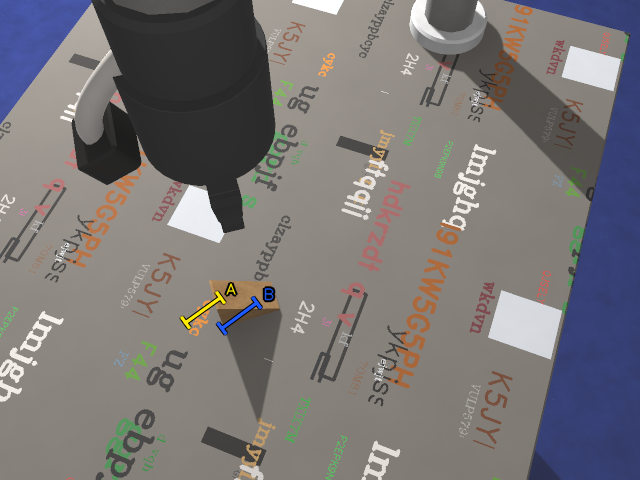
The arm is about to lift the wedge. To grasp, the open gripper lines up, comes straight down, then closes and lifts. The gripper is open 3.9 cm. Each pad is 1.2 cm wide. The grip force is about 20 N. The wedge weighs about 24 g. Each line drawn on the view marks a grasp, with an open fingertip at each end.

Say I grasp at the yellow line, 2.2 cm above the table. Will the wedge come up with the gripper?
No
